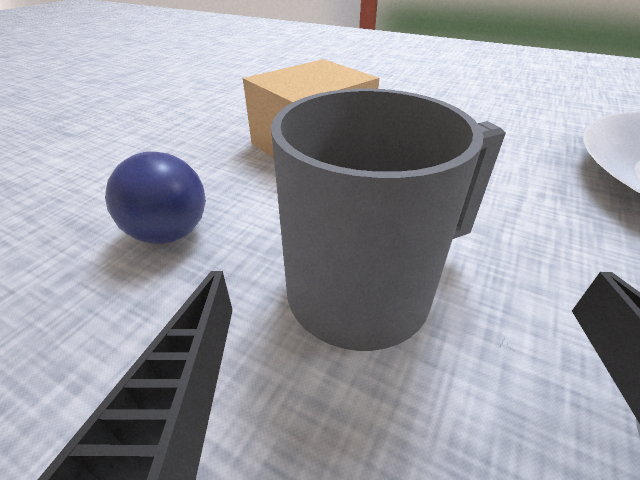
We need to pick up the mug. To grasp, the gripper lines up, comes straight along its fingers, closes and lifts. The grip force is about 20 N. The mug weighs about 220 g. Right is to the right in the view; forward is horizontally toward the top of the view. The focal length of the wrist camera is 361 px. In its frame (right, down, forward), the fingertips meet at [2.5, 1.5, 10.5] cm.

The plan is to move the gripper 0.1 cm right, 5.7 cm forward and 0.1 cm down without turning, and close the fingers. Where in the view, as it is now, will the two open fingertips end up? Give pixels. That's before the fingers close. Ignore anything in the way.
[257, 187] and [508, 187]

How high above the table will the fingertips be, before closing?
6.7 cm

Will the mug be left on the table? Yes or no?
No
